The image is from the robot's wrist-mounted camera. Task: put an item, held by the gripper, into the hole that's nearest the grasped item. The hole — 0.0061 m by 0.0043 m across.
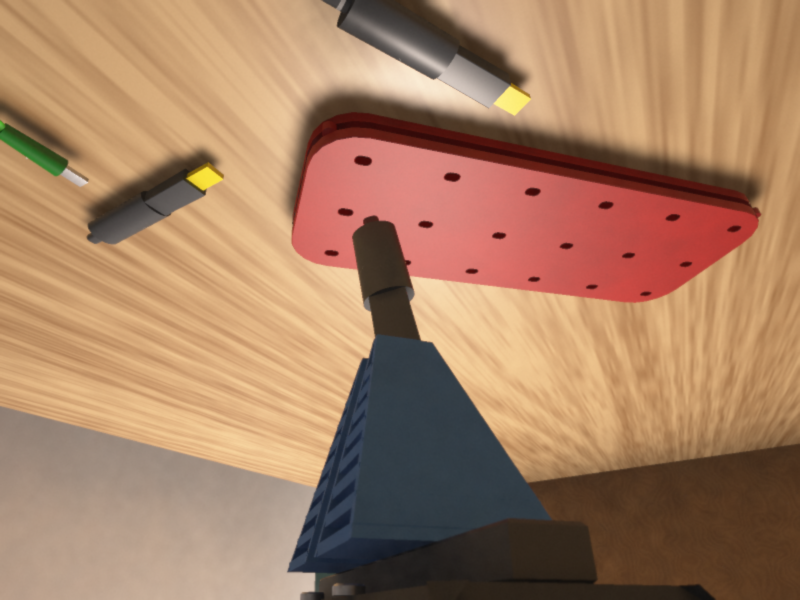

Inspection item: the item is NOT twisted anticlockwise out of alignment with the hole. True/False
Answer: False

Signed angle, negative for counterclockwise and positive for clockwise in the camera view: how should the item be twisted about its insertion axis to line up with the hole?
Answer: 29°

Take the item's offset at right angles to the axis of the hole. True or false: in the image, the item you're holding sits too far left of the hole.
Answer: False

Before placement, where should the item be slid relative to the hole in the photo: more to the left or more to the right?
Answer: It should be slid more to the left.

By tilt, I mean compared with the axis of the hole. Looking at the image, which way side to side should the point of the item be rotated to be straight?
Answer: Right

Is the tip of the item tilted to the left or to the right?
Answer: The tip is tilted to the left.

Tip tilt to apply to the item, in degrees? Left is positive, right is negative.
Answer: -6°

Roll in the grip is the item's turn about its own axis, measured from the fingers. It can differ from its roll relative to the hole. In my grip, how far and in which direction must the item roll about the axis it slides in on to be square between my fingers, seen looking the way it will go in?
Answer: 29° clockwise

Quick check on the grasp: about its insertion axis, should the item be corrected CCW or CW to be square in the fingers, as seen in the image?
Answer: CW

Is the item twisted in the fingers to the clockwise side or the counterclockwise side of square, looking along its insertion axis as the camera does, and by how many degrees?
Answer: the counterclockwise side, 29 degrees

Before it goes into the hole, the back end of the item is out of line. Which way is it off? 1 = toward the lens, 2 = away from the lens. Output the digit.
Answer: 1

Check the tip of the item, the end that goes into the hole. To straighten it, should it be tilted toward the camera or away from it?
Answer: Toward the camera

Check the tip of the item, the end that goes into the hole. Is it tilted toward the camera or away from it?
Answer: Away from it

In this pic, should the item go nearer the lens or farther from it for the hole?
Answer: Nearer

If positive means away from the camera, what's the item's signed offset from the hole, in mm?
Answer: +2.3 mm
